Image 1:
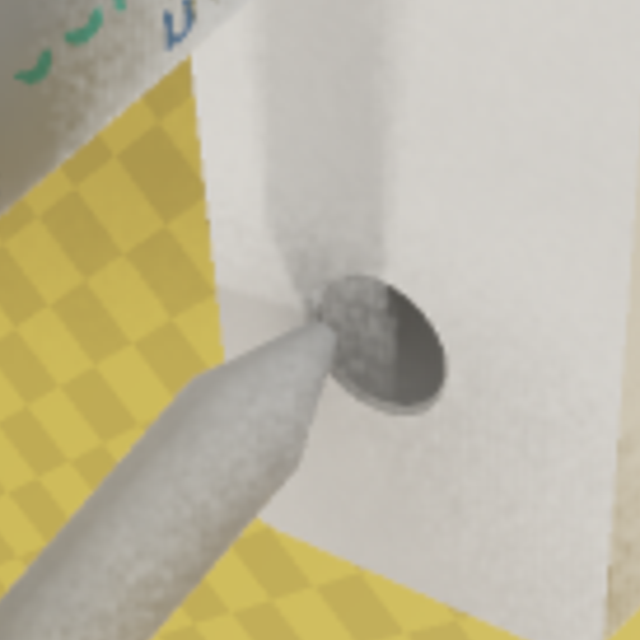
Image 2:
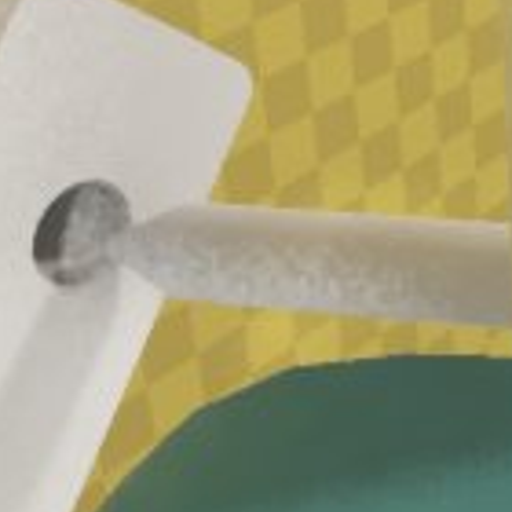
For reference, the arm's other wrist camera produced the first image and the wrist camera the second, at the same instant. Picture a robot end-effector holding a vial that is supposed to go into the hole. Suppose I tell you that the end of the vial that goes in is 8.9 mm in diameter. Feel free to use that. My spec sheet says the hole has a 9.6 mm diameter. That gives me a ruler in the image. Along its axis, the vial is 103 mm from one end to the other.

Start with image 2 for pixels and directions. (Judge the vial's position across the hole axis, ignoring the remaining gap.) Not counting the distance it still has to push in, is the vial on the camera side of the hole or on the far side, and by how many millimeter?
On the far side, 3.7 mm.
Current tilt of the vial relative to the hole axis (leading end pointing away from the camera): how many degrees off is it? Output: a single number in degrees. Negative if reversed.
0
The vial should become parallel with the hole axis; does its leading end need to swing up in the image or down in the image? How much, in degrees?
up, 11°
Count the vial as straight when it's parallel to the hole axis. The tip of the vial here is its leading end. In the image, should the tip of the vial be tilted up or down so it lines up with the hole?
up
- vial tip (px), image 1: (322, 332)
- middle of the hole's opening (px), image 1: (375, 346)
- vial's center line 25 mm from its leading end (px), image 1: (69, 625)
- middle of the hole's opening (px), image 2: (82, 235)
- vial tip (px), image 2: (116, 245)
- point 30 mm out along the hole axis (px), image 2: (346, 326)
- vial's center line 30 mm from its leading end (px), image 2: (398, 267)
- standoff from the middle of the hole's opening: 0.4 mm
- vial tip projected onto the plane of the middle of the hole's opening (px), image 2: (113, 244)
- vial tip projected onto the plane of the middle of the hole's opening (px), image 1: (326, 329)
